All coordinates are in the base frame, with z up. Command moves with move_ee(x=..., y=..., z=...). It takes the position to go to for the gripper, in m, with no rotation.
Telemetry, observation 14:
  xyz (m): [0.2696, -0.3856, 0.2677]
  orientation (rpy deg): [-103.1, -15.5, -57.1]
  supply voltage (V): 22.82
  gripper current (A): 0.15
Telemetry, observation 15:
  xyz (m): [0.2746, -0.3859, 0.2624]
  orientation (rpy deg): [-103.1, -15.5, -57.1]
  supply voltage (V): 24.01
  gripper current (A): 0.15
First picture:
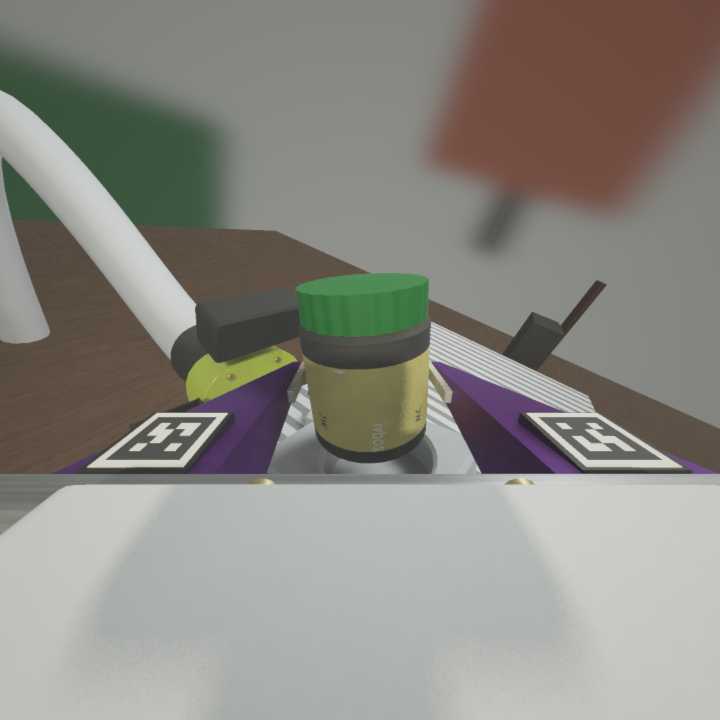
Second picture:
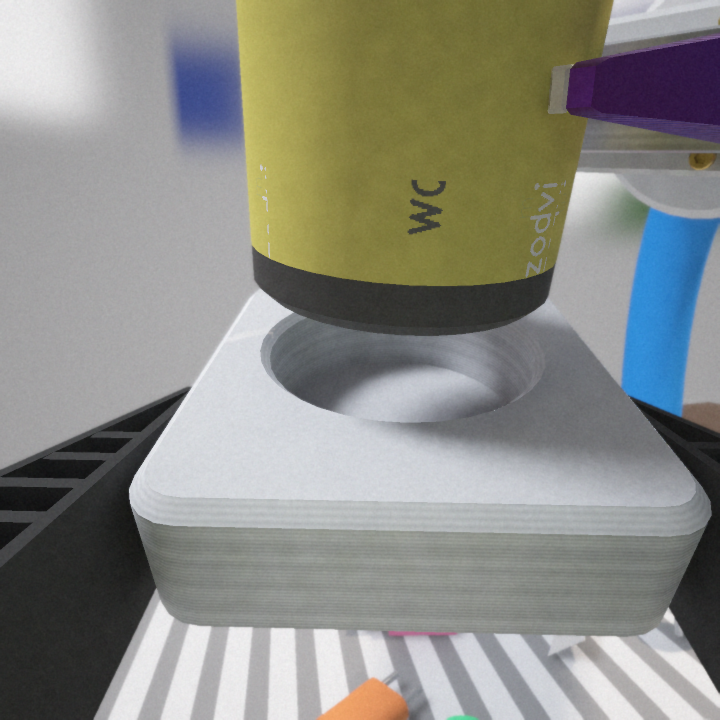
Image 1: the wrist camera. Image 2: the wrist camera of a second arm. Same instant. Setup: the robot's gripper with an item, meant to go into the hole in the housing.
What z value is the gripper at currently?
0.2624
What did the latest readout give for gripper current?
0.15 A
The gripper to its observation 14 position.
move_ee(x=0.2696, y=-0.3856, z=0.2677)
